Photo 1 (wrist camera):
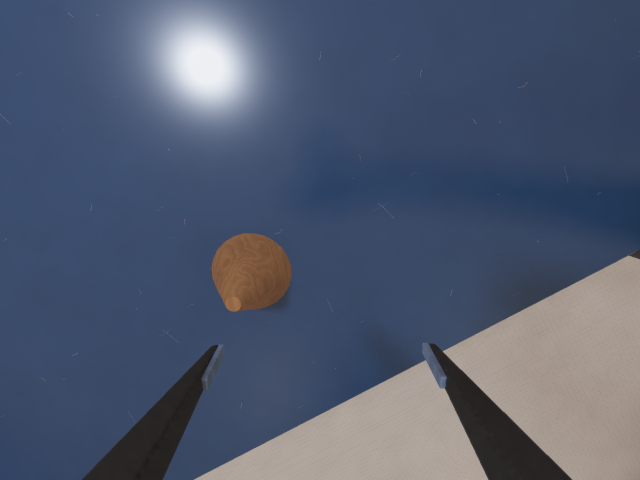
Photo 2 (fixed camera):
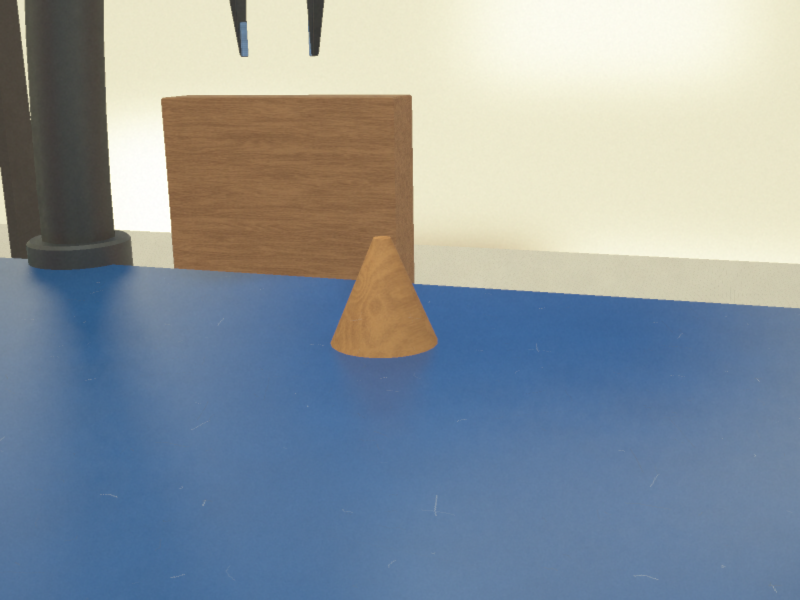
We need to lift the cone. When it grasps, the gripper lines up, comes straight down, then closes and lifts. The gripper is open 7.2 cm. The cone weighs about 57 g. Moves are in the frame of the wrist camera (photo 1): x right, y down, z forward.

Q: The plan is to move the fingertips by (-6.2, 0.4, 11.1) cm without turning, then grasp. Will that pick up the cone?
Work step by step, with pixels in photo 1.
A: Open fingertips: (175, 306) and (283, 305)
Their height above the table: 6.9 cm
Way in: clear.
Between the pads: nothing. They close 0.2 cm short of it.
Answer: No.
